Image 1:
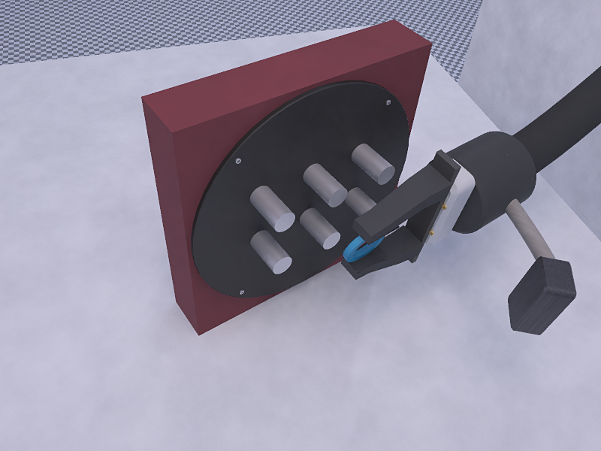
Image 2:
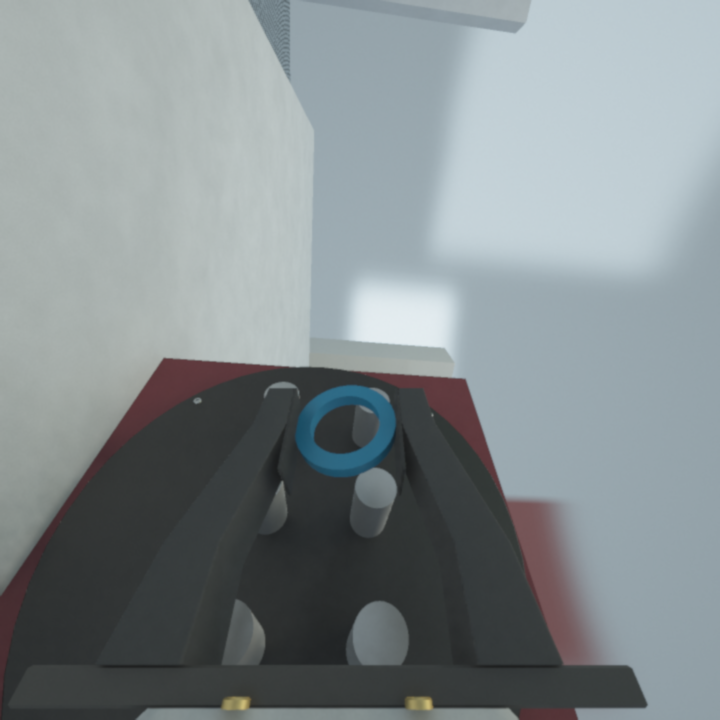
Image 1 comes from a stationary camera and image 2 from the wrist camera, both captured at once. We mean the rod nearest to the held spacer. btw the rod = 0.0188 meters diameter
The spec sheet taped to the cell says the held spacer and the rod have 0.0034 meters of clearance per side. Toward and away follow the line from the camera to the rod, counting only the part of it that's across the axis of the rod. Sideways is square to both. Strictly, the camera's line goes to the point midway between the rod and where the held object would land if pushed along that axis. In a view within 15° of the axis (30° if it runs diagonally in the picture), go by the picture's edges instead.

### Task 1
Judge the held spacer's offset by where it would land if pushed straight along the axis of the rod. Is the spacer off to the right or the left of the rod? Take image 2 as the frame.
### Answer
It's off to the left.
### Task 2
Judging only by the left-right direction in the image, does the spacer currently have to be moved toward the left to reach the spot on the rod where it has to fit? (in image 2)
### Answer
No
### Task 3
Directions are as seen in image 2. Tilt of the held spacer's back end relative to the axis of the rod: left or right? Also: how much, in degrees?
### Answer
left, 12.6°
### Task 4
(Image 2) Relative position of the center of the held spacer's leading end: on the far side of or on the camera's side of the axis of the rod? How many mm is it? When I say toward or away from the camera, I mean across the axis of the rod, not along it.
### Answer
far side, 0.5 mm
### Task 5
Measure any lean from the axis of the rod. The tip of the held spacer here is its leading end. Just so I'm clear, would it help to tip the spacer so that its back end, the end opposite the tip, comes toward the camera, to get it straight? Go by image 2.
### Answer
No
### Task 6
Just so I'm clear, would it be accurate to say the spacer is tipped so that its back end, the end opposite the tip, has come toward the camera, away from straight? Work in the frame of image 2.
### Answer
Yes
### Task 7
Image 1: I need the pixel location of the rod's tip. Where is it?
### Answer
(338, 197)
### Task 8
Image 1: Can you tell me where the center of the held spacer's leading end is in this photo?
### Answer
(362, 241)
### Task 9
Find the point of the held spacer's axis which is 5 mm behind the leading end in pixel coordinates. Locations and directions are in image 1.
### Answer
(365, 246)
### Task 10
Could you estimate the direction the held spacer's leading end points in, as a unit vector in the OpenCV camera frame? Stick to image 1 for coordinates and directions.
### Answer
[-0.55, -0.75, 0.37]
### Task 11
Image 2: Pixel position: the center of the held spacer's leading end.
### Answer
(347, 431)
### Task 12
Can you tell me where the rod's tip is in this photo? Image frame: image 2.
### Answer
(376, 487)
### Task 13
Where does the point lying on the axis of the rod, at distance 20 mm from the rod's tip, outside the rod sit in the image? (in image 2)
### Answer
(382, 464)
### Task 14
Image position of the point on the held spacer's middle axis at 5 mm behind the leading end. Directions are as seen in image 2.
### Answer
(345, 423)
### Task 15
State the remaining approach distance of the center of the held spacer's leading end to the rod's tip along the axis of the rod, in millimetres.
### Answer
37.3 mm
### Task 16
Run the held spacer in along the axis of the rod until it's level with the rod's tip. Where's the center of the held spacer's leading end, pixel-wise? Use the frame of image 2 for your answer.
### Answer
(341, 479)
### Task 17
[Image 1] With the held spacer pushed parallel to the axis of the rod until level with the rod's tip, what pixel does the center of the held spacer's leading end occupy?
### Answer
(333, 213)
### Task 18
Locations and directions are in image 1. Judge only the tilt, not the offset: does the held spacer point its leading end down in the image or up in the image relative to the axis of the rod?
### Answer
up
